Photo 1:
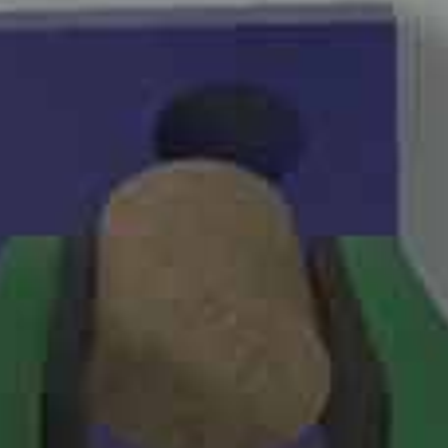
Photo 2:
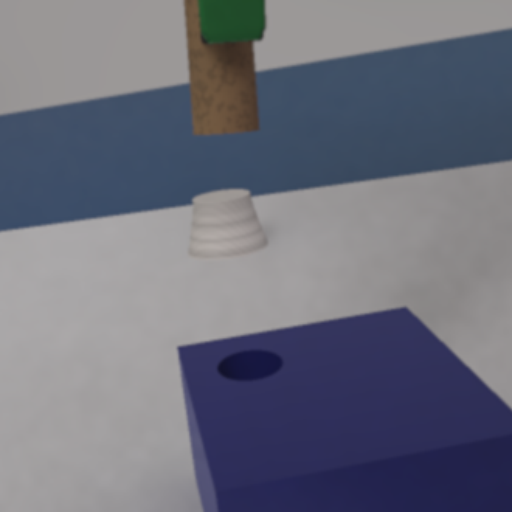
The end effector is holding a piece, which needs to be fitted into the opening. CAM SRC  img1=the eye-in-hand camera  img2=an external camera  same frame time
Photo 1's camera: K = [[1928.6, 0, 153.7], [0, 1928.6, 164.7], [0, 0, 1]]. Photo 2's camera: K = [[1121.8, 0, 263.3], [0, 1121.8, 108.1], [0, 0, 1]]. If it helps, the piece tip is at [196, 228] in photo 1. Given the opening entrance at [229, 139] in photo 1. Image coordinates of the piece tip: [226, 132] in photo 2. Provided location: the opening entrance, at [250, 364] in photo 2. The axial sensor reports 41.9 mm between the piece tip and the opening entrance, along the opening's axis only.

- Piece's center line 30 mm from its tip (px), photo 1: [205, 344]
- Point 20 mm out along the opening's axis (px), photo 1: [215, 170]
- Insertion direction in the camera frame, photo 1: [0.10, -0.16, 0.98]
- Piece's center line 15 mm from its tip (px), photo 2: [220, 45]
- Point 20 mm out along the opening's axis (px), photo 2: [235, 255]
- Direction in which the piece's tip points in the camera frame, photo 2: [0.07, 1.00, 0.01]
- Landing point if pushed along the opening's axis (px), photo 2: [257, 363]
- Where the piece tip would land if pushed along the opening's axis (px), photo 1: [229, 151]
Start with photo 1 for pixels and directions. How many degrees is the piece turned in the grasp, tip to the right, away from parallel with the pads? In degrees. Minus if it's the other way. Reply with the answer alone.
0
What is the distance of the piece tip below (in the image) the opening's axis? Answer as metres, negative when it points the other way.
0.0013
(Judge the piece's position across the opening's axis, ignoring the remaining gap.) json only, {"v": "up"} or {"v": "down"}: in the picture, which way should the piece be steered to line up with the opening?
{"v": "up"}
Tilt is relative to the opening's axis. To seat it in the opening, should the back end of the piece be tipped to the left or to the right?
left
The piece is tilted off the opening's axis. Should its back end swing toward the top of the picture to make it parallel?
Yes
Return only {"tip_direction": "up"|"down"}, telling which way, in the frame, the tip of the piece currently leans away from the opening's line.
{"tip_direction": "up"}
